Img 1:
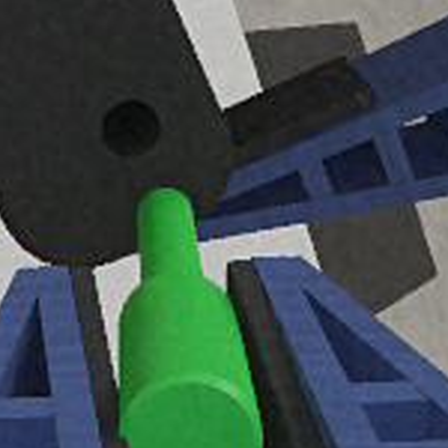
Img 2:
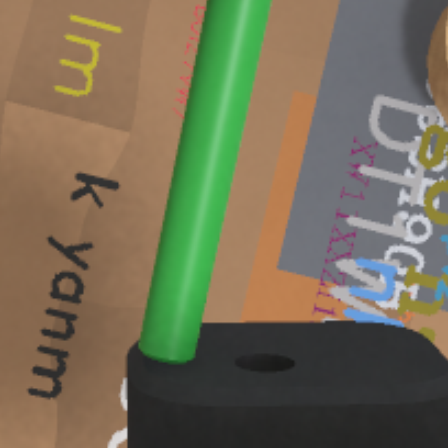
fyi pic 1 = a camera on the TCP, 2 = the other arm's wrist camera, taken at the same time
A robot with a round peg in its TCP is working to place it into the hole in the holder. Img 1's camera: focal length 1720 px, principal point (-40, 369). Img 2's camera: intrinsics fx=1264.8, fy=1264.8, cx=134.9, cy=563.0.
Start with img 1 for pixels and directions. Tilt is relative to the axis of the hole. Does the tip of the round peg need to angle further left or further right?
Further left

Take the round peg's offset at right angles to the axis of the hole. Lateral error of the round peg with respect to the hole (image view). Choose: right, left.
Right

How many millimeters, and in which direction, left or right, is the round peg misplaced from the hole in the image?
0.7 mm, right

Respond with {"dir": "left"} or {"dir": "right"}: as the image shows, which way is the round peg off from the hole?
{"dir": "right"}

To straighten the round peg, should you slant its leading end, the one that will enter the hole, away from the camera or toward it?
toward

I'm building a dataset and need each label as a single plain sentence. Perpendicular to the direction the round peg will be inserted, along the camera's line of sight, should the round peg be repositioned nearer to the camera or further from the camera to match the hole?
It should be repositioned nearer to the camera.

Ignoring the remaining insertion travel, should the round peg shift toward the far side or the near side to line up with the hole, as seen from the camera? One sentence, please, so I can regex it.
It should shift toward the near side.
